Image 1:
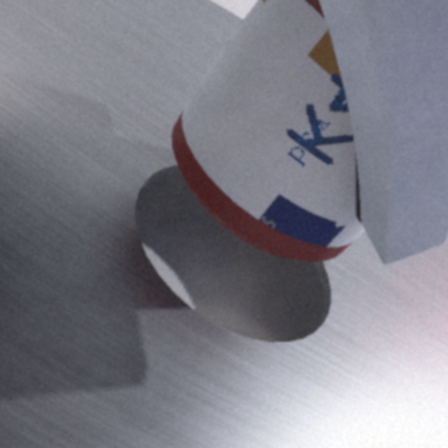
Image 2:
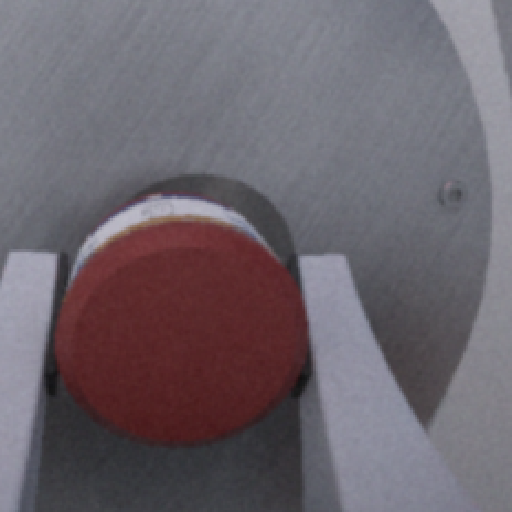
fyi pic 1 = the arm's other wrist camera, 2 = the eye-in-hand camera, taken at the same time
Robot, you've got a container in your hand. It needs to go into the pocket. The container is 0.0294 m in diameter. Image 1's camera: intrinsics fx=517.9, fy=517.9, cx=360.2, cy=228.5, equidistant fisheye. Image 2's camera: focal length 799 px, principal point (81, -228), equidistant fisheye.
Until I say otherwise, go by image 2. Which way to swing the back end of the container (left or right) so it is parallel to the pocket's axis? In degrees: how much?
0.0°
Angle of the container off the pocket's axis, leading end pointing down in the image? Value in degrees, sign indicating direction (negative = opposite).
0.0
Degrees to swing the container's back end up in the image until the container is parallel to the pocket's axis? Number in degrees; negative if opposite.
0.0
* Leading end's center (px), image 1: (258, 188)
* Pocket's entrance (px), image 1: (240, 245)
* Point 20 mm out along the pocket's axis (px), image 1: (324, 141)
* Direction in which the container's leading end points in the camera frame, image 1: [-0.63, 0.65, 0.42]
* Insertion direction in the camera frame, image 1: [-0.63, 0.65, 0.42]
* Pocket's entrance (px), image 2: (196, 268)
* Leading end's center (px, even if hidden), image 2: (171, 279)
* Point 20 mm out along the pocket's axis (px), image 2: (207, 300)
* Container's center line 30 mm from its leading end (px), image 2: (182, 339)
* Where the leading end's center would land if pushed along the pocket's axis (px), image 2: (169, 268)
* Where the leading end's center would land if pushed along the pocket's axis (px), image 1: (231, 222)
